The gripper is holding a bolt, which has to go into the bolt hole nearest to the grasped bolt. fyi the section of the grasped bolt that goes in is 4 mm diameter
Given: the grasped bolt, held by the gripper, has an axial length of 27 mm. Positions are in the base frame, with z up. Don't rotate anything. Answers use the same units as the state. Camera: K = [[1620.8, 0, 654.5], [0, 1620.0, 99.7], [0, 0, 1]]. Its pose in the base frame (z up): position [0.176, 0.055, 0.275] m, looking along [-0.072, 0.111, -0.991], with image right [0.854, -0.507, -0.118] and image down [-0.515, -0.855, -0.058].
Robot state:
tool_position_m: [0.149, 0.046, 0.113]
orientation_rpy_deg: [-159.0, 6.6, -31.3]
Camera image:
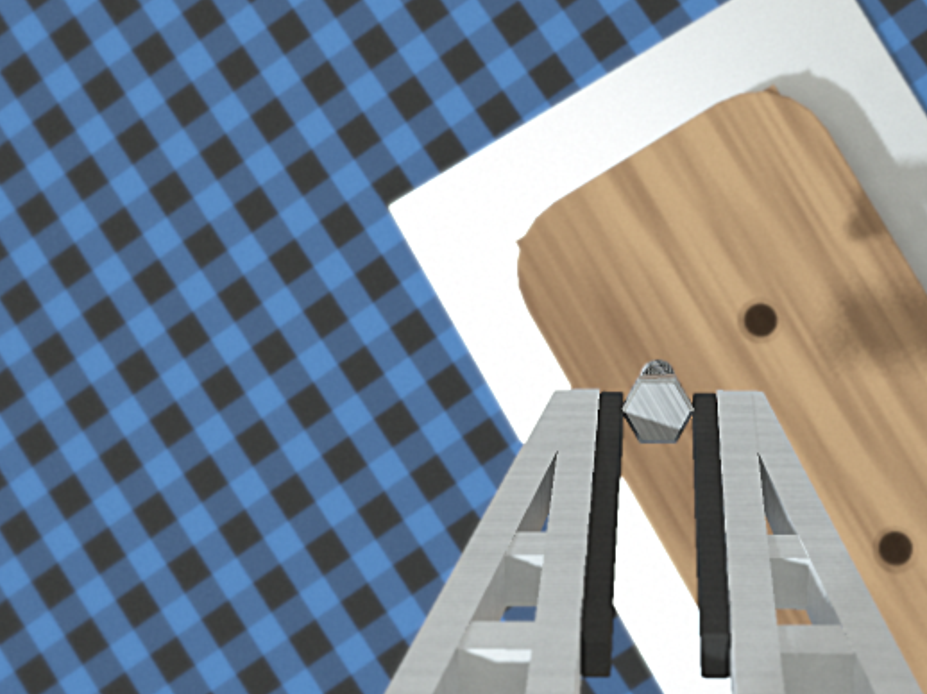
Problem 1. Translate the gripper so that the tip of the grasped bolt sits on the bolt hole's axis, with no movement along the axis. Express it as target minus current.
[0.007, -0.003, 0.000]
